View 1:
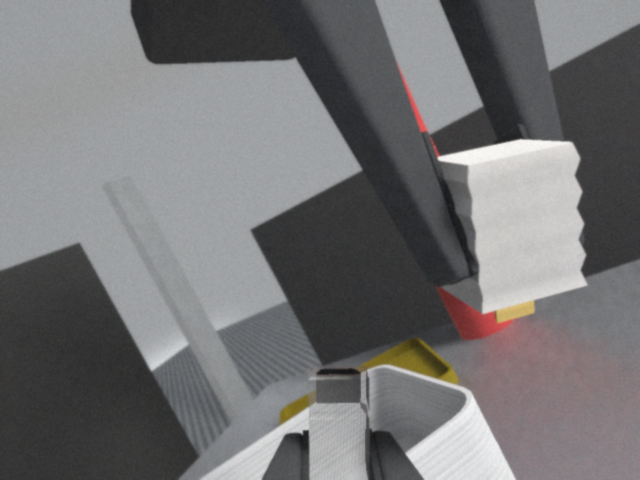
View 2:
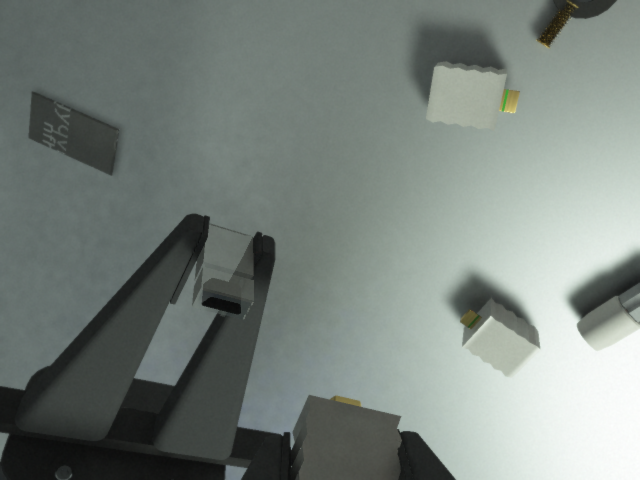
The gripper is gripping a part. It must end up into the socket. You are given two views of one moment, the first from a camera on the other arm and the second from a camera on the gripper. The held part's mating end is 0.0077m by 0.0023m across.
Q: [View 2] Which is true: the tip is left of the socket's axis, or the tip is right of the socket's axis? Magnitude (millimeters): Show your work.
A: Tip at (346, 400), socket at (223, 305)
Gap along the axis ≈ 12.5 mm
Pushed straight in, it lands at (339, 355)
Its miss has a component of 111.5 px right
Scale that way ≈ 4.46 px/mm
Offset = 111.5 / 4.46 = 25.0 mm
Final answer: right, 25.0 mm
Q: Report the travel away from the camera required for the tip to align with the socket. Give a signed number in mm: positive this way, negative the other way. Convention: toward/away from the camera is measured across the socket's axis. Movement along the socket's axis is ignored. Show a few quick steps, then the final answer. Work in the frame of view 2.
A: View 2: tip at (346, 400), socket at (223, 305)
View 1: tip at (512, 315), socket at (338, 371)
Let g be the gap along the axis, d the offset away from view 2's camera, and s the offset to the right in view 2
s ≈ 25.0 mm
In view 2 it looks 20.3 mm out along the axis: 0.71 g + 0.69 d - 0.1 s = 20.3
In view 1 it looks 9.8 mm out along the axis: 0.93 g - 0.31 d + 0.18 s = 9.8
Solving: g = 12.4 mm, d = 20.2 mm
Final answer: -20.2
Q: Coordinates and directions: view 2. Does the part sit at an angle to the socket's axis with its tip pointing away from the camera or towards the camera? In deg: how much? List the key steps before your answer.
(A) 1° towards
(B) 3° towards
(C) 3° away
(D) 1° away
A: If it were straight, the part would be seen about 56° from end-on
It's seen about 57° from end-on
Its rear end leans 57 - 56 = 1° away from the camera, so its tip points towards the camera
Final answer: A
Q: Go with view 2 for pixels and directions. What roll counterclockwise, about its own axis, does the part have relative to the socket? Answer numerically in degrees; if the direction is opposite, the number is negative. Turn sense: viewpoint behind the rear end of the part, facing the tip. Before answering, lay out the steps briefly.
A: Across its tip, its midline runs from (330, 396) to (362, 404)
Matched to the socket, that would run from (331, 395) to (361, 406)
So it's rolled about 12° counterclockwise
Final answer: 12
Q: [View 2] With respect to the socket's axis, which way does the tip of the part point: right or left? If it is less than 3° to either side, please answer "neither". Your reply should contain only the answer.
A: right
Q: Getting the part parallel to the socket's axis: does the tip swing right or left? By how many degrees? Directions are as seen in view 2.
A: left, 12°
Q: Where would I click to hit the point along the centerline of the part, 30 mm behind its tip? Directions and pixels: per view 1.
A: (497, 151)
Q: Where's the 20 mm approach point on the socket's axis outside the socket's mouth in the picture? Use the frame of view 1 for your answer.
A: (337, 270)
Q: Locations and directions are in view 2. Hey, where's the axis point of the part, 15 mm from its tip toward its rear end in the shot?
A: (342, 465)
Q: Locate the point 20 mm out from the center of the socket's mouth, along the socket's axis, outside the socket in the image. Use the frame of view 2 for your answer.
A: (219, 383)
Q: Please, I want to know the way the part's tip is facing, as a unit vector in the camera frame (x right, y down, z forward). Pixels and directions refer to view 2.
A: [0.10, -0.65, 0.75]
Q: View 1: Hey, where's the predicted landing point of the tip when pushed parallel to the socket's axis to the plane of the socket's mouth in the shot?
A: (510, 381)
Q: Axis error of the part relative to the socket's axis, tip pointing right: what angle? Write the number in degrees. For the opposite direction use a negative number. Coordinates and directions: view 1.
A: 8
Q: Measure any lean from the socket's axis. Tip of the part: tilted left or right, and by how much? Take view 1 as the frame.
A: Right by 8°
